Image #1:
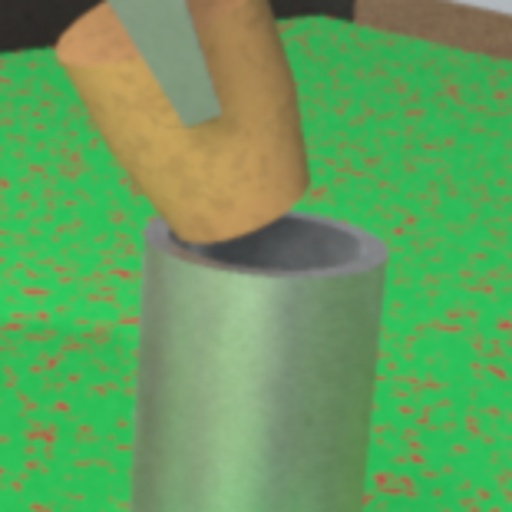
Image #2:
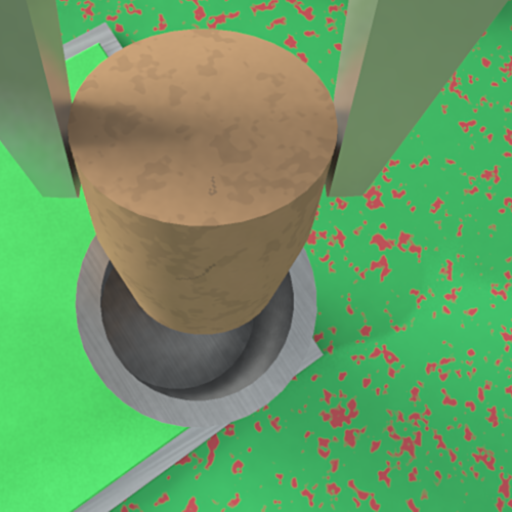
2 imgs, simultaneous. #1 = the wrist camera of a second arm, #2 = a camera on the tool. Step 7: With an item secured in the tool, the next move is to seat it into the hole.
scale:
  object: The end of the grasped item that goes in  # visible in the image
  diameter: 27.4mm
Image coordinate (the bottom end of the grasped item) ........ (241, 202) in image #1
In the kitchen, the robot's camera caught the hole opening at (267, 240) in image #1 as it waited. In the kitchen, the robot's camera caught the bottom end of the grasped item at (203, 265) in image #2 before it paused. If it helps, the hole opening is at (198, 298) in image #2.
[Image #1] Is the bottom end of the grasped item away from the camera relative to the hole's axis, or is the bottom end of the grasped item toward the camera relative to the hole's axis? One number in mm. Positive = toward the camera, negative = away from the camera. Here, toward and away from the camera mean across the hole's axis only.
+1
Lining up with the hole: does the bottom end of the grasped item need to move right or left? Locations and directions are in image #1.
right
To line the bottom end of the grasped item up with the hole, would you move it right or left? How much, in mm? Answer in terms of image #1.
right, 4 mm
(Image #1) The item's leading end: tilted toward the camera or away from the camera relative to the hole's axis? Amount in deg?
away, 11°
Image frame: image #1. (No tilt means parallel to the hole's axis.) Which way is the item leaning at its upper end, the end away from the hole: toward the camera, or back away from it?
Toward the camera
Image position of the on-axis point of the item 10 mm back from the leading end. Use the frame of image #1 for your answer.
(214, 141)
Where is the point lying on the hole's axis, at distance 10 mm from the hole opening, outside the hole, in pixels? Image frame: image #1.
(272, 172)
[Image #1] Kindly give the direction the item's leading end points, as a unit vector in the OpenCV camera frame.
[0.30, 0.79, 0.54]
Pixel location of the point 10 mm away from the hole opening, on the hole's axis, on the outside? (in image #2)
(208, 293)
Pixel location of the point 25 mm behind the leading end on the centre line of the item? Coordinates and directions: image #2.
(203, 145)
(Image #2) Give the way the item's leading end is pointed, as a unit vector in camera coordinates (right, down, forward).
[-0.01, 0.66, 0.75]
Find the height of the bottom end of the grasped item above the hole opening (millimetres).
5 mm
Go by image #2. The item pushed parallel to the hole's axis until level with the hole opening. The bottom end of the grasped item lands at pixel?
(198, 269)
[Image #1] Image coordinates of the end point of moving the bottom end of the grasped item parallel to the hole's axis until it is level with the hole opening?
(238, 238)
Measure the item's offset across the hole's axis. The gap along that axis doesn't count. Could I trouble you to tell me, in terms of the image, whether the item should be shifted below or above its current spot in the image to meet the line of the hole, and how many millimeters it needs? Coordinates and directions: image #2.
Below, 4 mm
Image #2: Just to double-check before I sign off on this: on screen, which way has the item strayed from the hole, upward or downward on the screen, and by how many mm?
Upward, 4 mm
